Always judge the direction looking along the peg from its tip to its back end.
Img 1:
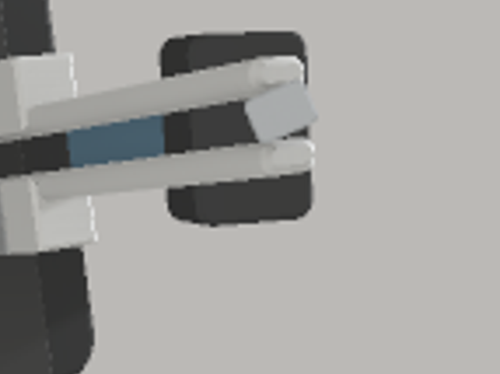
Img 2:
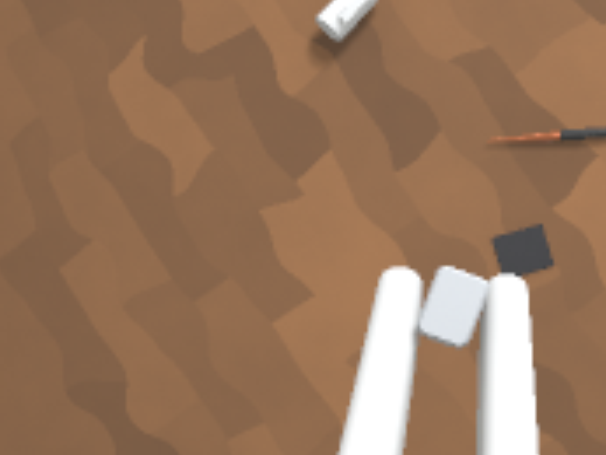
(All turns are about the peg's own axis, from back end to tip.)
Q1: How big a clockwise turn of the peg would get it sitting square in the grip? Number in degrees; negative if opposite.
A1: 16

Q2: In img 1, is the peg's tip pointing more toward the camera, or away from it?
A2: Toward

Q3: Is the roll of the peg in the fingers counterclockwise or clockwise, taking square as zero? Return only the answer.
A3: Counterclockwise
